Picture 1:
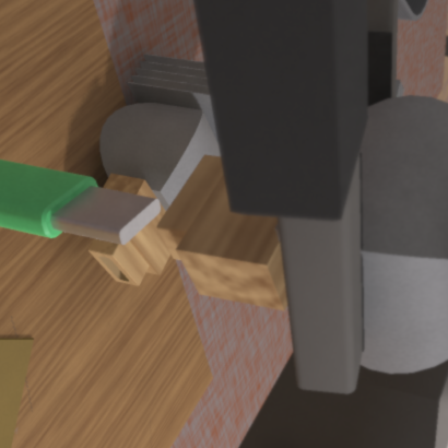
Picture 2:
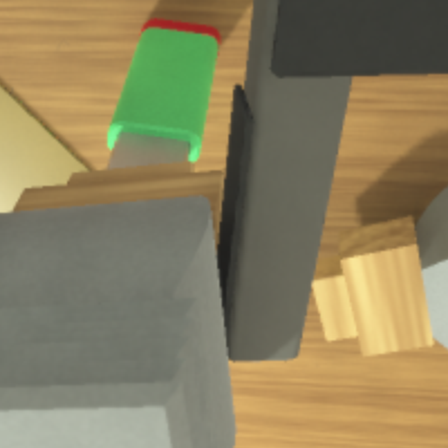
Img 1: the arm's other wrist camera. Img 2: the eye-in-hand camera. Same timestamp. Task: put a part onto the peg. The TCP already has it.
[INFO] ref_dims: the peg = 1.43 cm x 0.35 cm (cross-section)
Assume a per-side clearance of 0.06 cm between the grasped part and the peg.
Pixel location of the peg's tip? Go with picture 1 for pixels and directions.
(140, 221)
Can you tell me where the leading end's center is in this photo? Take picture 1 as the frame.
(188, 205)
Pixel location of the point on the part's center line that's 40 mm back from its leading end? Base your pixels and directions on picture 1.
(385, 235)
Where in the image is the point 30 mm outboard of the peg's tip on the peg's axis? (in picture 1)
(276, 249)
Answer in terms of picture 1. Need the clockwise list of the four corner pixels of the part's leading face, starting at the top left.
(204, 153), (218, 188), (173, 260), (154, 226)
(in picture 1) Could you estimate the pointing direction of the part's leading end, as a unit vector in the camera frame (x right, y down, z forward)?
[-0.93, -0.18, 0.31]
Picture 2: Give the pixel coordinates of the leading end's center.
(135, 192)
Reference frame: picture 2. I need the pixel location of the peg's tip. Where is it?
(142, 188)
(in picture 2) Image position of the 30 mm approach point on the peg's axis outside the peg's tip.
(116, 287)
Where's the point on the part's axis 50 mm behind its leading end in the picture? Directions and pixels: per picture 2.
(71, 379)
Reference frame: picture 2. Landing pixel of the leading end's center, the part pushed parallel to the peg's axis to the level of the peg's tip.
(144, 156)
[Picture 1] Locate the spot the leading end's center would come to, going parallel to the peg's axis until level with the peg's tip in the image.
(134, 195)
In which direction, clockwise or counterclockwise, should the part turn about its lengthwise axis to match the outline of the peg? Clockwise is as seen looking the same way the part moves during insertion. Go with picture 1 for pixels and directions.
Clockwise
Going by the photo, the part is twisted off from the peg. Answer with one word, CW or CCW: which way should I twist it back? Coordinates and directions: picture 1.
CW
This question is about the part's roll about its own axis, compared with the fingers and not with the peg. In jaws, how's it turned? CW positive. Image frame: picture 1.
-10°
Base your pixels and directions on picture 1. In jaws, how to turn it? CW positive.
+10°
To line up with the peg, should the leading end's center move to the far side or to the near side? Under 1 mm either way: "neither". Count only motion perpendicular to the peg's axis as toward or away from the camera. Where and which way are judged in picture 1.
Far side
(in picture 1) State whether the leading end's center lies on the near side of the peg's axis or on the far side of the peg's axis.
Near side
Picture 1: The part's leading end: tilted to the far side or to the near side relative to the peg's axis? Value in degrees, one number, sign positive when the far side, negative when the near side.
3
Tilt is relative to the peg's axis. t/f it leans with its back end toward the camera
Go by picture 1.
true
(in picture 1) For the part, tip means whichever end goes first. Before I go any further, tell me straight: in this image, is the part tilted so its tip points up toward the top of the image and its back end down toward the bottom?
No
